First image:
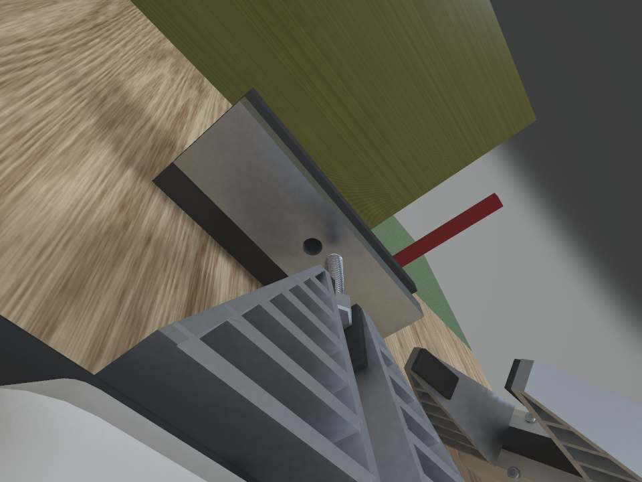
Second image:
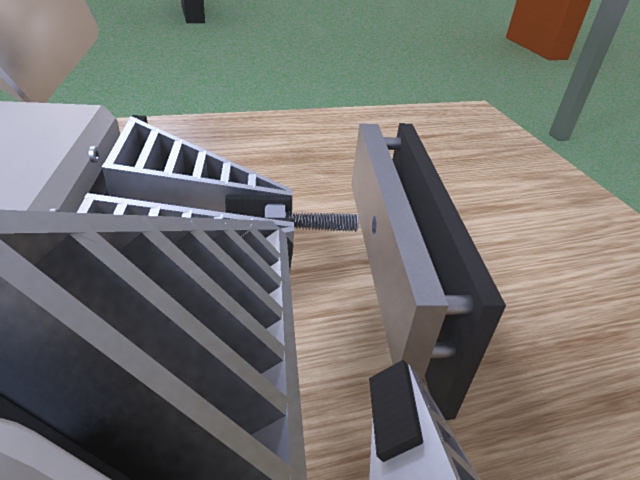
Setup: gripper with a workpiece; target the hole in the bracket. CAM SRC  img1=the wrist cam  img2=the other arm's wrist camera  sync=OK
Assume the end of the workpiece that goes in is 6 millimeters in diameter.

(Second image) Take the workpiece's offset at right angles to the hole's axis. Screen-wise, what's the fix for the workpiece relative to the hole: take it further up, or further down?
Take it further down on the screen.
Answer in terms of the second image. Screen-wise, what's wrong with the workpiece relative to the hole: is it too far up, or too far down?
It's too far up on the screen.
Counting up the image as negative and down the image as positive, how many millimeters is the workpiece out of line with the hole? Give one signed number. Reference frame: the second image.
-0.8 mm
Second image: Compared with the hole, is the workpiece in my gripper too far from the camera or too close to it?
It's too close to the camera.
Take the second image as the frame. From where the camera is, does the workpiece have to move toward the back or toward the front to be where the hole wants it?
back
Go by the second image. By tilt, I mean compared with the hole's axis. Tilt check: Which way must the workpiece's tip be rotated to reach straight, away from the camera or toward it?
The tip must be rotated 2° away from the camera.
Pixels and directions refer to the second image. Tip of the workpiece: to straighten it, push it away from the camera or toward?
Away
